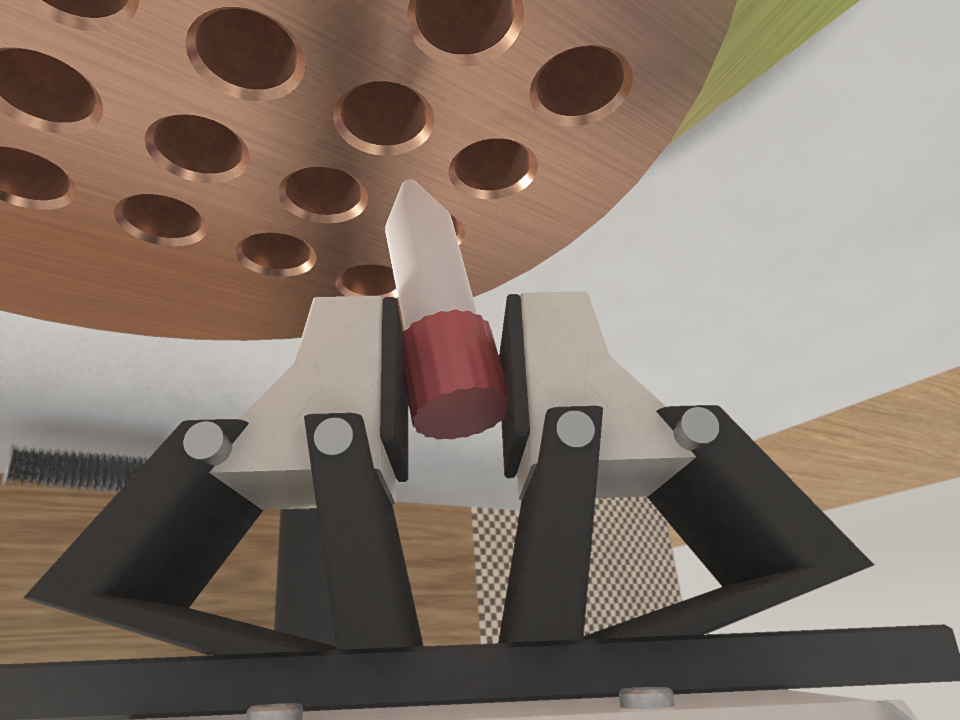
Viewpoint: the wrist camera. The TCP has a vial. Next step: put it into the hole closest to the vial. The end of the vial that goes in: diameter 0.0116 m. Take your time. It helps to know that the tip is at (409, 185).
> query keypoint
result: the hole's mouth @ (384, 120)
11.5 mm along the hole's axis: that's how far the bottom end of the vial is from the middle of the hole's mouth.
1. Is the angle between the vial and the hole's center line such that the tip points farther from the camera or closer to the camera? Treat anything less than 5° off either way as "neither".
Farther
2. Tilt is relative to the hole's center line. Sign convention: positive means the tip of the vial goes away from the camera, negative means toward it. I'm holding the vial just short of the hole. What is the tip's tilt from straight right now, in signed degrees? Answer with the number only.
8.8
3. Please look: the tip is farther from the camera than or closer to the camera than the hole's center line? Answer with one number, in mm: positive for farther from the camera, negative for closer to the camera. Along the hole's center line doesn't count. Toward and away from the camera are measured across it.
4.0
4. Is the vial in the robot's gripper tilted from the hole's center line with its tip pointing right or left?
Left
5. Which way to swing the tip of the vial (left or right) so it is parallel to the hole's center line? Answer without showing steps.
Right
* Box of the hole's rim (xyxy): [340, 86, 427, 150]
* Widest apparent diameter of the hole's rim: 86 px
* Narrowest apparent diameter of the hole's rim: 63 px
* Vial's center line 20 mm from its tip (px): (428, 268)
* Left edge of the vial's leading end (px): (401, 186)
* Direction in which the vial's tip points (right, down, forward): [-0.21, -0.82, 0.54]
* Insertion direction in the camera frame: [-0.07, -0.90, 0.42]
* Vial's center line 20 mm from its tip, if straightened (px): (413, 280)
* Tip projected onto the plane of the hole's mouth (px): (407, 136)
